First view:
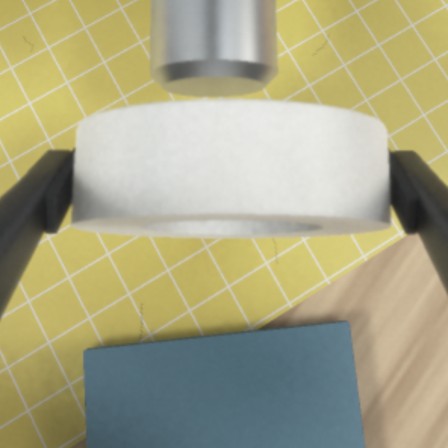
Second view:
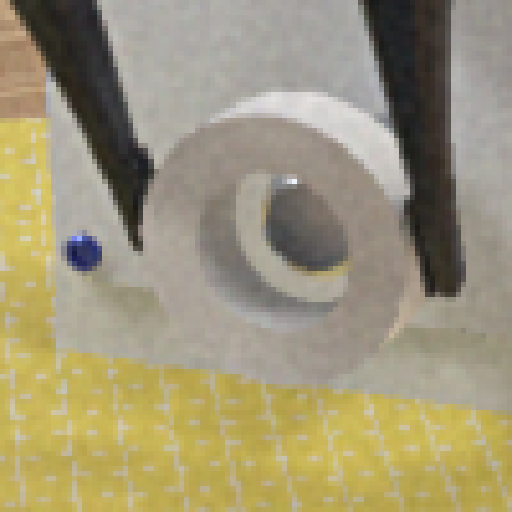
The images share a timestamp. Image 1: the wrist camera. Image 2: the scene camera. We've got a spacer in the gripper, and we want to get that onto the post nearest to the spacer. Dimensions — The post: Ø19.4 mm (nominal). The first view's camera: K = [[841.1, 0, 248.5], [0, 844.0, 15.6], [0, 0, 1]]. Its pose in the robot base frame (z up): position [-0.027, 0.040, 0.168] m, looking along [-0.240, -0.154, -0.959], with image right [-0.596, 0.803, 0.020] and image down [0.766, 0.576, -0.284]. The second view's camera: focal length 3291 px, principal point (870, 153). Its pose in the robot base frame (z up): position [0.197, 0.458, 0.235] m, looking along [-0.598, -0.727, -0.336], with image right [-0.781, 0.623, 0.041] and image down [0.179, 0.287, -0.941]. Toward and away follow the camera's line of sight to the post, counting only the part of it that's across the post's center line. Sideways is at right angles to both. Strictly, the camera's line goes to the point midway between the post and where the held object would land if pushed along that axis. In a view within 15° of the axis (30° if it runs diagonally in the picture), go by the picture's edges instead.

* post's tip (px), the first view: (214, 87)
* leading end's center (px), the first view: (232, 132)
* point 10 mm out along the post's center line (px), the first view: (214, 154)
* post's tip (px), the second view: (311, 226)
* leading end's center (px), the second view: (308, 225)
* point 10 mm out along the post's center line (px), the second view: (286, 247)
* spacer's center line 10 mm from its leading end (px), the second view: (282, 245)
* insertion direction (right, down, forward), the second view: [0.24, -0.32, 0.92]
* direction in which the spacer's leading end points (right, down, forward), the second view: [0.25, -0.29, 0.92]
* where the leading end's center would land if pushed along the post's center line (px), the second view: (326, 209)
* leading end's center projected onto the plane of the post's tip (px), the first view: (231, 82)
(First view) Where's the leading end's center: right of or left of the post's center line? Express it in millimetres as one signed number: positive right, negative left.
+3
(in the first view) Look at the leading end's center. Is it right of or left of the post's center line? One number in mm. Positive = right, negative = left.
+3
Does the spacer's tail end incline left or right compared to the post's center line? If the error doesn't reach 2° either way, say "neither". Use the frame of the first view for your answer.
neither
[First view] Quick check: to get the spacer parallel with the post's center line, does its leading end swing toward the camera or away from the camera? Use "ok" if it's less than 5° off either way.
ok
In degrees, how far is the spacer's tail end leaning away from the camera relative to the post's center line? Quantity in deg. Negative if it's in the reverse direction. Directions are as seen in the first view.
-2
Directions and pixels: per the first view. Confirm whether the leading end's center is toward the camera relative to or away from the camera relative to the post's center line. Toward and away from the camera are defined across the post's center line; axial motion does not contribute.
toward
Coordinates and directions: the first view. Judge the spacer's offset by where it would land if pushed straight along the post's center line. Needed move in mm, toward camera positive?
-3 mm
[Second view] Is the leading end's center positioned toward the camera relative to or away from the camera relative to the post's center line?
toward
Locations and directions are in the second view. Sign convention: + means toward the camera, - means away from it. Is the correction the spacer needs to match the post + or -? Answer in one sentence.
The correction is -.
